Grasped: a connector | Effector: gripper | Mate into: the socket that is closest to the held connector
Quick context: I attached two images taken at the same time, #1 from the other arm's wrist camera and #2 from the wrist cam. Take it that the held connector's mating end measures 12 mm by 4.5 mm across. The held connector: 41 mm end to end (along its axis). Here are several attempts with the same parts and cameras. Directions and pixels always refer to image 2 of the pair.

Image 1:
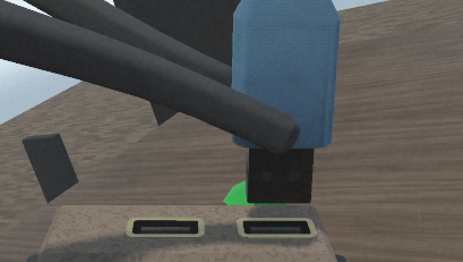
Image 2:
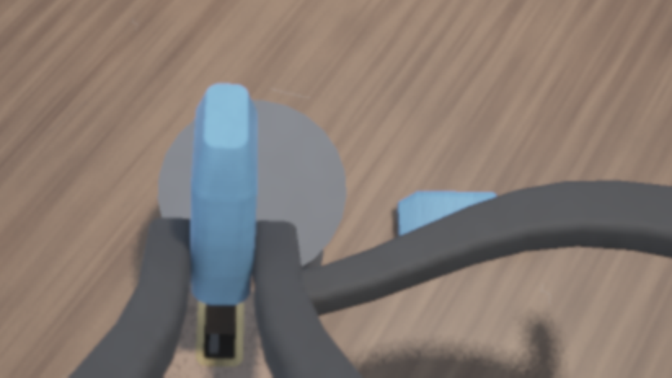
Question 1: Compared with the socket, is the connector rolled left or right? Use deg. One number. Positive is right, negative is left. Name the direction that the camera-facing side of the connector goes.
0
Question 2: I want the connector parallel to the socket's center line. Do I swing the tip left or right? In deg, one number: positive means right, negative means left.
0
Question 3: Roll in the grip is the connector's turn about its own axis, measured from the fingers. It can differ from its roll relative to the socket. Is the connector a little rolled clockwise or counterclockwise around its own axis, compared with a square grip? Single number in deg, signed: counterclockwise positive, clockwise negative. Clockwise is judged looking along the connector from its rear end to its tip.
0
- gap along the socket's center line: 6.2 mm

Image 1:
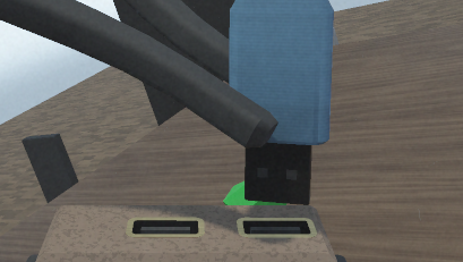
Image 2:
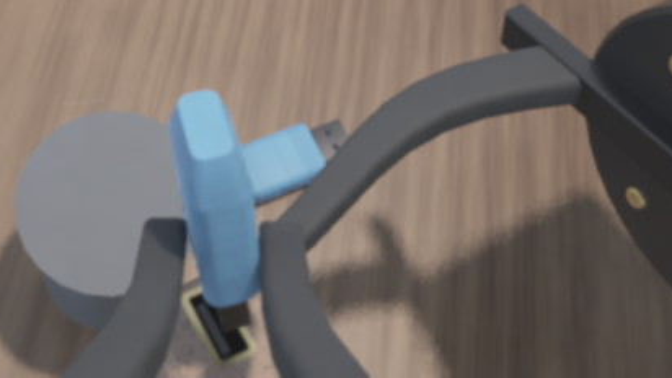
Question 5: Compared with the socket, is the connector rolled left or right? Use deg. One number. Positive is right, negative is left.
-13
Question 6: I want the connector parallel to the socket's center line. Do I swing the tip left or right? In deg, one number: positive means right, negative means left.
-5
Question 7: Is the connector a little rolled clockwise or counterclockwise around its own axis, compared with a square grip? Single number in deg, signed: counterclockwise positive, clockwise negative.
+15
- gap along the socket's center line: 6.9 mm

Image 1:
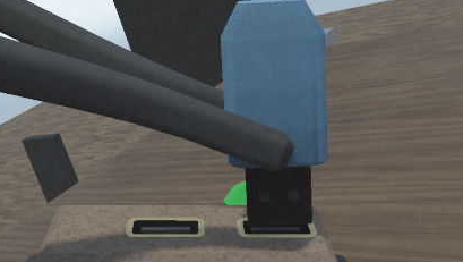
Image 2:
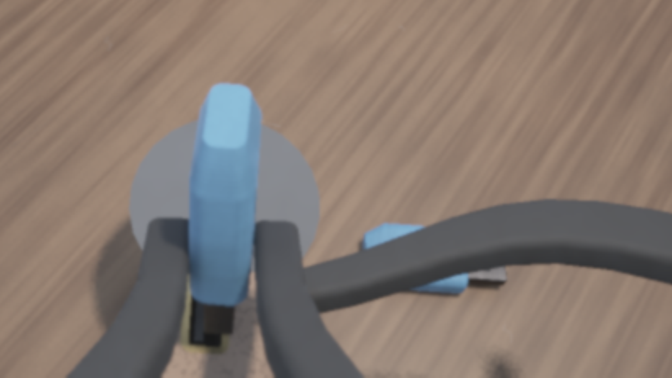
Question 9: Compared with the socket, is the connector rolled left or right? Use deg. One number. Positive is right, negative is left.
-4
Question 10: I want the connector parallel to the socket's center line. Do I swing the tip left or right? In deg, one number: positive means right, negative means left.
-4
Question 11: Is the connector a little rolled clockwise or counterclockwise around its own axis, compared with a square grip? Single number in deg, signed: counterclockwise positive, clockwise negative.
-4
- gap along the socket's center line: 2.8 mm

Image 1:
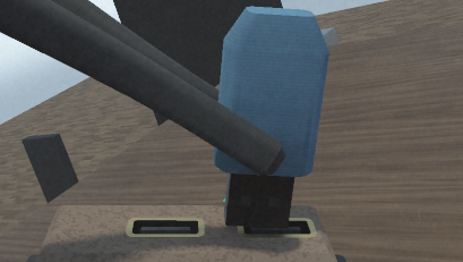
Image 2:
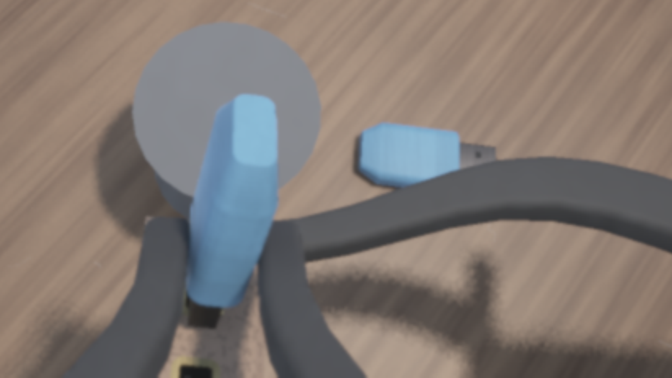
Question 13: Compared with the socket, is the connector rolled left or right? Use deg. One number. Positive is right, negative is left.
+1
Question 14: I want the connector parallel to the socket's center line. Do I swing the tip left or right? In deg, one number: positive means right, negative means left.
+1
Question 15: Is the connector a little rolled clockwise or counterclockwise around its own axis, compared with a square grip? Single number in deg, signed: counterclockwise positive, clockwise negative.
0
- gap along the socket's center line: 1.3 mm
